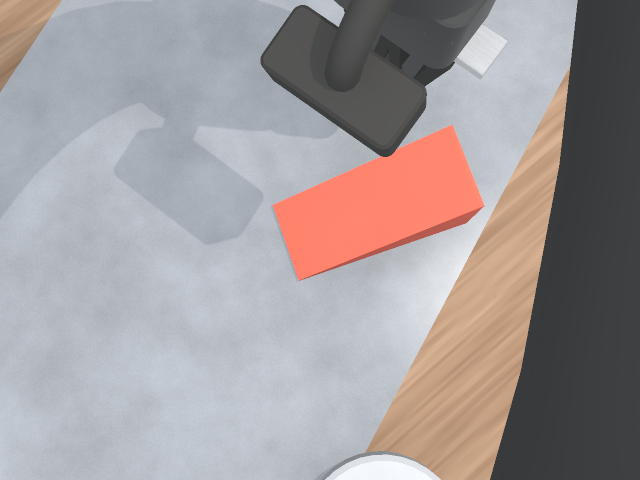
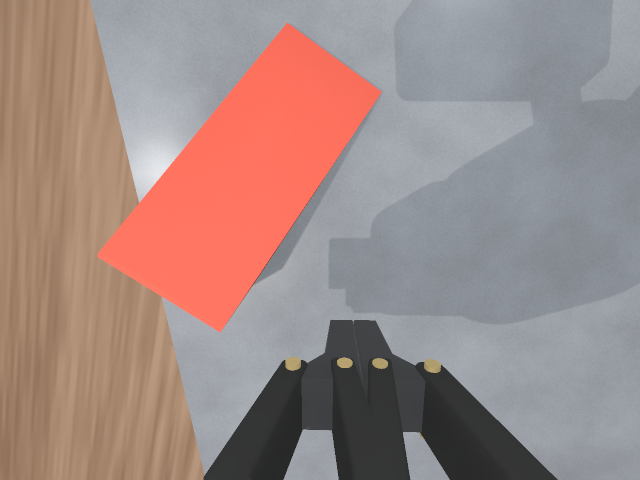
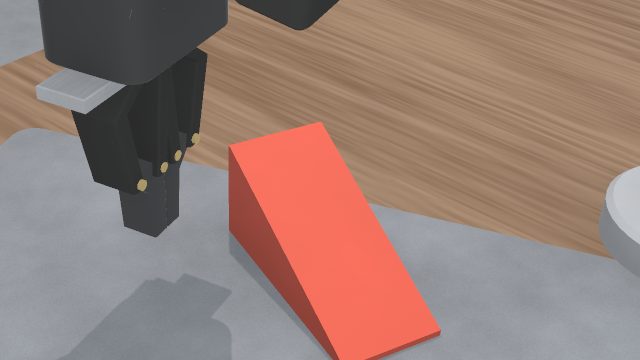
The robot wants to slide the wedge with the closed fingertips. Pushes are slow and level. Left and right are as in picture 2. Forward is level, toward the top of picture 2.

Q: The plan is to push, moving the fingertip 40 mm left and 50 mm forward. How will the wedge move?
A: It slides along with almost no turn.
